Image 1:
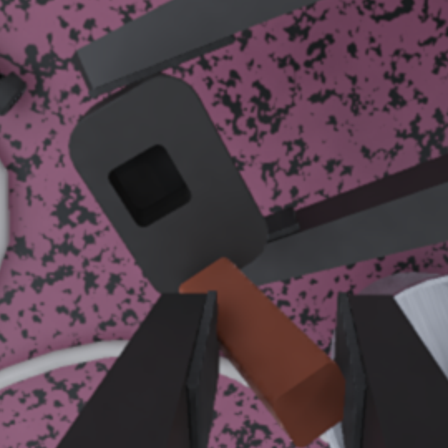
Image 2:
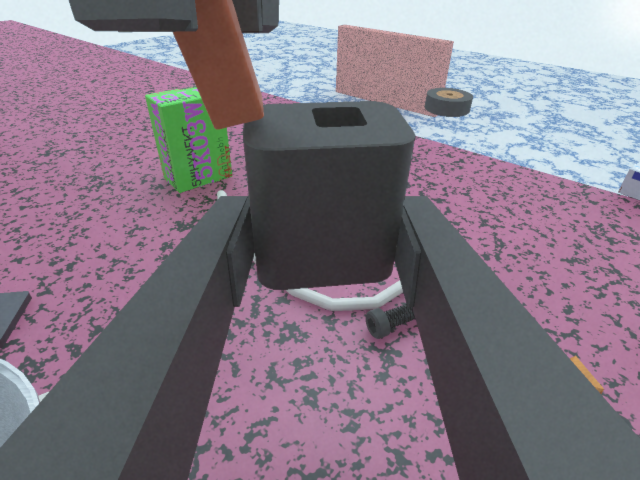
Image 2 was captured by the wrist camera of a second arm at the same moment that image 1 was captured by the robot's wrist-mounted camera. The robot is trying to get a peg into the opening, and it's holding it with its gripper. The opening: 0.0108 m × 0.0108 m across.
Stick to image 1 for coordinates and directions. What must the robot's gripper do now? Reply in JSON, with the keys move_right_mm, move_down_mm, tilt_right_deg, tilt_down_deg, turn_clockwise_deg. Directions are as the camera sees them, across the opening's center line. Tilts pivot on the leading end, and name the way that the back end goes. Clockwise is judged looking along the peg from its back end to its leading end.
{"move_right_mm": -9.9, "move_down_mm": -18.7, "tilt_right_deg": -14, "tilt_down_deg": -7, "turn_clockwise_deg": 0}
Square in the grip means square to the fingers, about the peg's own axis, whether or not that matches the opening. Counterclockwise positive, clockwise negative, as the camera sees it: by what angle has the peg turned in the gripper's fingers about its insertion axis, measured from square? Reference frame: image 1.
26°
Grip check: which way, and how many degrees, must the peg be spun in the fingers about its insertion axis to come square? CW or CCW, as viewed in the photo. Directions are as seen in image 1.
CW 26°
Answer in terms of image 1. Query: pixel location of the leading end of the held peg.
(214, 293)
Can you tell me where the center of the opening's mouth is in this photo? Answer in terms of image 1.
(150, 186)
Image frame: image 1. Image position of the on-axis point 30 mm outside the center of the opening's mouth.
(157, 225)
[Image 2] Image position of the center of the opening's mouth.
(338, 116)
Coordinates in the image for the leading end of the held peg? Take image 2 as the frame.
(238, 110)
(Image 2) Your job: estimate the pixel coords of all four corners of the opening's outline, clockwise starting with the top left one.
(310, 108), (358, 106), (368, 125), (316, 127)
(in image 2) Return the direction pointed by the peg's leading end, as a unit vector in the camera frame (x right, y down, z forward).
[0.18, 0.64, 0.74]
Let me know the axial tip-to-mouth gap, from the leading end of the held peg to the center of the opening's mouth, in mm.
2.0
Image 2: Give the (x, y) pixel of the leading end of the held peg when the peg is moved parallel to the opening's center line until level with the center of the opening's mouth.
(239, 120)
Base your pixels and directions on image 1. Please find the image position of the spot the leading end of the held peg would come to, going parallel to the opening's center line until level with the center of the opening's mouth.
(213, 289)
